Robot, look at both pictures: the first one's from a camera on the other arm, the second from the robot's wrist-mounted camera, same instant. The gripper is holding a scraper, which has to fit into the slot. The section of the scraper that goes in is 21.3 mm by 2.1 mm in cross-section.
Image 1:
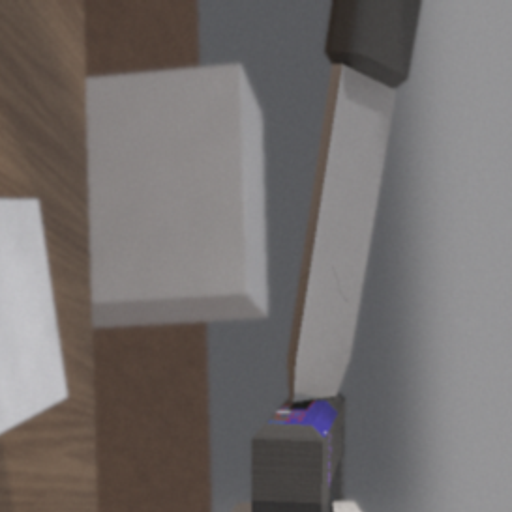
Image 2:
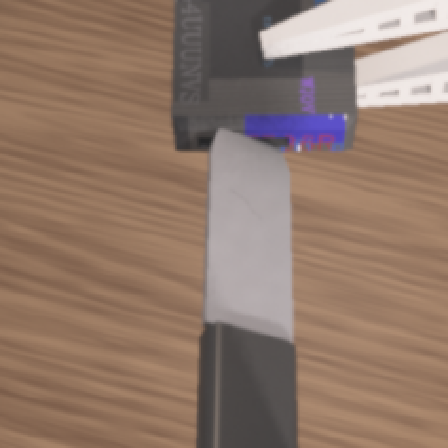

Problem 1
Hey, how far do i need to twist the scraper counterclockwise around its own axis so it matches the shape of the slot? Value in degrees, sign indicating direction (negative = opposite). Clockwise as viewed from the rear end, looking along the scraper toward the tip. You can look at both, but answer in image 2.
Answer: 24

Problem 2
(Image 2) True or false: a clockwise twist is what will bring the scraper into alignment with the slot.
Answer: False
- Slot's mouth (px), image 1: (304, 400)
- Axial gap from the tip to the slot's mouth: 1 mm
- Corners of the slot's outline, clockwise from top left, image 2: (197, 137), (288, 137), (288, 146), (198, 147)
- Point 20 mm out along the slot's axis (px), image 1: (305, 299)
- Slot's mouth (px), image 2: (243, 142)

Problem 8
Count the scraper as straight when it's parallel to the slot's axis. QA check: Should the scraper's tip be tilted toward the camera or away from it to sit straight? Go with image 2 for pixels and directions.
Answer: The tip should be tilted 9° toward the camera.

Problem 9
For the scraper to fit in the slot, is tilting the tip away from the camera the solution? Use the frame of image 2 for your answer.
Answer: No

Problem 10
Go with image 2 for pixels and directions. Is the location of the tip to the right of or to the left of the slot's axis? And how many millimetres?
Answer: Right, 2 mm

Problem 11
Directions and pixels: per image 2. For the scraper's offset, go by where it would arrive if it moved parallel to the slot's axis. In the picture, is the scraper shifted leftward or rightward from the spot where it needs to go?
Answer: It's shifted rightward.

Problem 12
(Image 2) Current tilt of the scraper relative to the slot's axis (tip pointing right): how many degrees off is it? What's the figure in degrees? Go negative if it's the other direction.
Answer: 1

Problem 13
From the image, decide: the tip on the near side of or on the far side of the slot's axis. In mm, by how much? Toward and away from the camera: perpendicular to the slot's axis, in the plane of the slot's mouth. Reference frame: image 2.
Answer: Near side, 2 mm
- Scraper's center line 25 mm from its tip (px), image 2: (249, 216)
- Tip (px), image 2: (249, 139)

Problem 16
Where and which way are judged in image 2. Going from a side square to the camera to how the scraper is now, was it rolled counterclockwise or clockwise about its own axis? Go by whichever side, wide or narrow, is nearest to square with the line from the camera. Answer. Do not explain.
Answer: Clockwise
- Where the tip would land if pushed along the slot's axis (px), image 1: (313, 401)
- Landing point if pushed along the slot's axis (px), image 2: (249, 136)
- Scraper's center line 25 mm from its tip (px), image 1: (334, 271)
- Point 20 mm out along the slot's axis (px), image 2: (243, 210)
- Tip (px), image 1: (313, 398)

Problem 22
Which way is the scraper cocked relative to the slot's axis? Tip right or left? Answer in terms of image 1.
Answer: Left
